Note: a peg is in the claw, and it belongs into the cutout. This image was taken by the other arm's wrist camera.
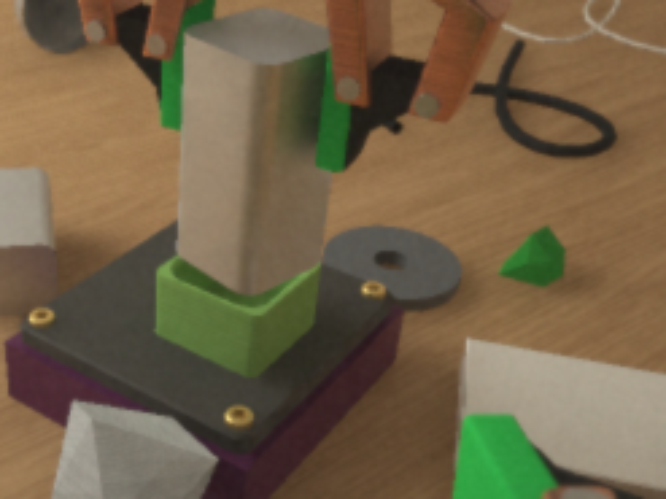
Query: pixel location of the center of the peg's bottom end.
[248, 254]
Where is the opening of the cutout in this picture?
[239, 267]
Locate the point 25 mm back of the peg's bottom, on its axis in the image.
[256, 156]
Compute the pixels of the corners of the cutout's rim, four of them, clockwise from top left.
[165, 271], [225, 228], [312, 263], [255, 310]
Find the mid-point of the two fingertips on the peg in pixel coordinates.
[259, 138]
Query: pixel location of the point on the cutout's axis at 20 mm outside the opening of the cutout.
[245, 200]
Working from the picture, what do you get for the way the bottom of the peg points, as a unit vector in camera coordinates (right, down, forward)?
[-0.02, 0.84, 0.54]
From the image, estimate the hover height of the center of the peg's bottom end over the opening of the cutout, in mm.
20.5 mm
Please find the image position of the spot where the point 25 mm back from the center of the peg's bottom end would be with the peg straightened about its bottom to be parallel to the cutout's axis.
[256, 156]
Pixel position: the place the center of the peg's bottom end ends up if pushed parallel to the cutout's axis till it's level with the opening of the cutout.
[242, 326]
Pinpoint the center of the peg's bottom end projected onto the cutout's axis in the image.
[245, 198]
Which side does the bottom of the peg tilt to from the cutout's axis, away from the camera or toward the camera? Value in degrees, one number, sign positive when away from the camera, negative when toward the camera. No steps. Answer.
0.0
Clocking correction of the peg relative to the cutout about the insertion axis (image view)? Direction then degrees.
CCW 12.4 deg
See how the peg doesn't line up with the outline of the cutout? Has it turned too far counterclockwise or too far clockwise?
clockwise
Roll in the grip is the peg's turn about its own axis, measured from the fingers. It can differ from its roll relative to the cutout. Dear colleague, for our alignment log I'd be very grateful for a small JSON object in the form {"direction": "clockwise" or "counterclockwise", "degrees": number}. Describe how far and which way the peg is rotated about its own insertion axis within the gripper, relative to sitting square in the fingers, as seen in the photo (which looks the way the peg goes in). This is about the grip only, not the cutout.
{"direction": "clockwise", "degrees": 19.6}
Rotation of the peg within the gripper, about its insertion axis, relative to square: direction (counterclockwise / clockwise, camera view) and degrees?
clockwise, 19.6°
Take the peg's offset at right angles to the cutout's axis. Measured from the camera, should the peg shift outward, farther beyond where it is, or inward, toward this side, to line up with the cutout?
Outward
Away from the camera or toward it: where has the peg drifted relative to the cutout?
Toward it
